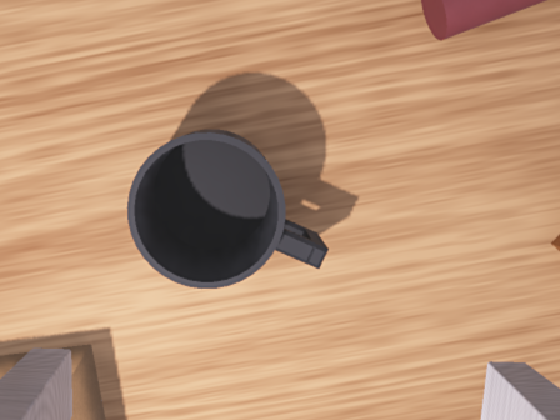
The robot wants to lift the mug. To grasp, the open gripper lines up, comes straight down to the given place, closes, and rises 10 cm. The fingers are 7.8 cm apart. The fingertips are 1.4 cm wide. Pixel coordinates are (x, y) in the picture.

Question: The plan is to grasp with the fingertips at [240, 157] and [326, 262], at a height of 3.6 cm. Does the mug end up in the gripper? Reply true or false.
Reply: false
